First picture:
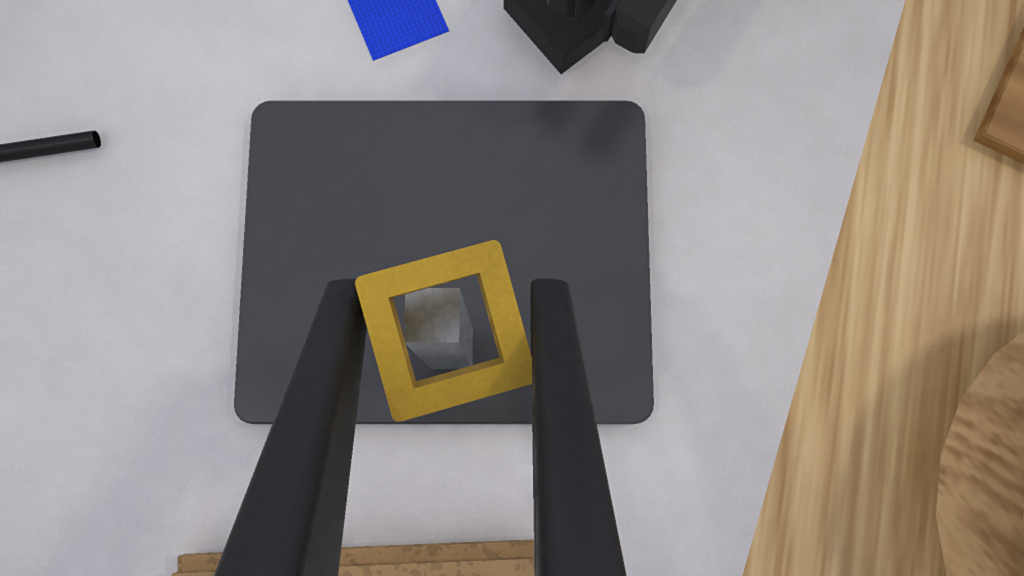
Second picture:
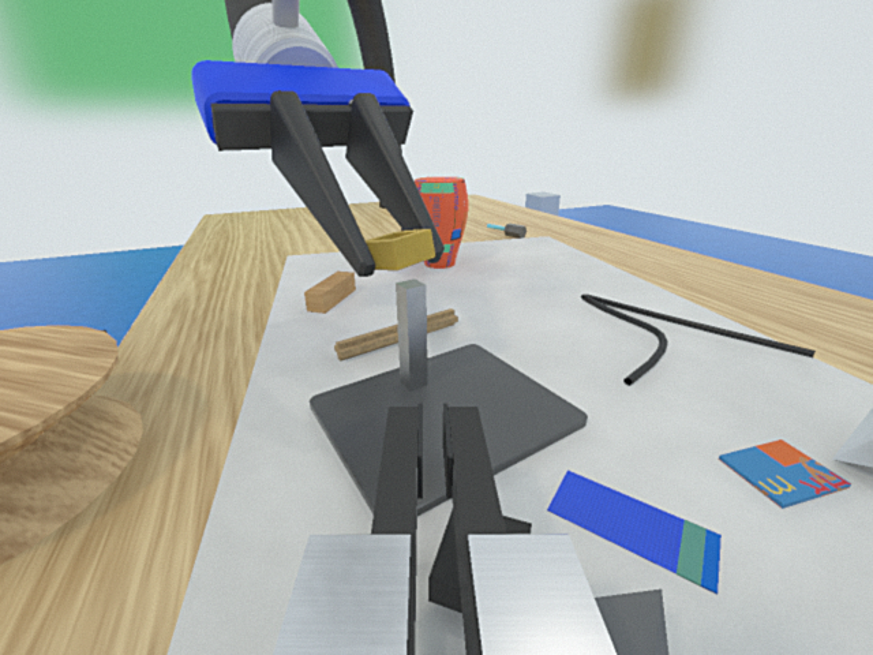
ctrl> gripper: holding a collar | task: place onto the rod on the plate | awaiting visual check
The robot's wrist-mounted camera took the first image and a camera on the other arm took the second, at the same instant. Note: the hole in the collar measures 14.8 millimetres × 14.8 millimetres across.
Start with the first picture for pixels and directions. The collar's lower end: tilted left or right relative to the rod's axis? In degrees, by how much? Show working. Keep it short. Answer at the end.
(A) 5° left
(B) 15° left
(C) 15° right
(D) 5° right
Lower end at [446, 327]
10 mm back along its center line: [446, 329]
If it were straight, that would be at [441, 319]
The difference has a component of 5.1 px right
At about 6.29 px/mm, that's 5.1 / 6.29 = 0.8 mm
Its top leans asin(0.8 / 10) = 5° that way, so its lower end points left
=> A
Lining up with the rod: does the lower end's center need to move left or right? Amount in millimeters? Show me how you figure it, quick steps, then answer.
Lower end at [446, 327], rod at [432, 315]
Gap along the axis ≈ 9.2 mm
Pushed straight on, it lands at [450, 334]
Its miss has a component of 18.5 px right
Scale that way ≈ 5.5 px/mm
Offset = 18.5 / 5.5 = 3.4 mm
=> 3.4 mm left
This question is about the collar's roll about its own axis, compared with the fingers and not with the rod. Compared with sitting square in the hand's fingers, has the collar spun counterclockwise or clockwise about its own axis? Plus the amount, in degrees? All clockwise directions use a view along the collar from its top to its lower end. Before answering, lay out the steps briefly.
Across its lower end, its midline runs from [379, 346] to [512, 309]
Square in the fingers, that would run from [376, 328] to [515, 327]
So it's rolled about 15° counterclockwise
=> 15° counterclockwise
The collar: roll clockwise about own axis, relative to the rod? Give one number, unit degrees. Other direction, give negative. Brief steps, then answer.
Across its lower end, its midline runs from [379, 346] to [512, 309]
Matched to the rod, that would run from [376, 327] to [515, 328]
So it's rolled about 16° counterclockwise
=> -16
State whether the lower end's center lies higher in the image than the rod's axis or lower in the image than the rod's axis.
lower
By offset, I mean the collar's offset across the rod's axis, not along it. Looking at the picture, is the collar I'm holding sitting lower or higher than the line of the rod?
lower
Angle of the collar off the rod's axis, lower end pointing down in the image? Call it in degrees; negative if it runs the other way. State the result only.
-10
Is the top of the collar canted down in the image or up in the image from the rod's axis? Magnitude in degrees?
10° down
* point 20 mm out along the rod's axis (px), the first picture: [420, 295]
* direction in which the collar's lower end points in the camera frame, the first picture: [-0.08, 0.01, 1.00]
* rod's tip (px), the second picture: [410, 283]
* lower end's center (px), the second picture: [399, 263]
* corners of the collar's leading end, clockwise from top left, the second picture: [362, 270], [400, 256], [436, 256], [398, 270]
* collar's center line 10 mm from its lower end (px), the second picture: [394, 240]
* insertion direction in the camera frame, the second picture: [0.02, 0.91, 0.41]
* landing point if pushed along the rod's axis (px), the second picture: [400, 283]
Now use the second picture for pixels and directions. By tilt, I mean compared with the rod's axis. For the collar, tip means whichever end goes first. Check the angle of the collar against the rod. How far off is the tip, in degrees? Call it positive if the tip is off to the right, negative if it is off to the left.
+9°
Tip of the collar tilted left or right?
Right
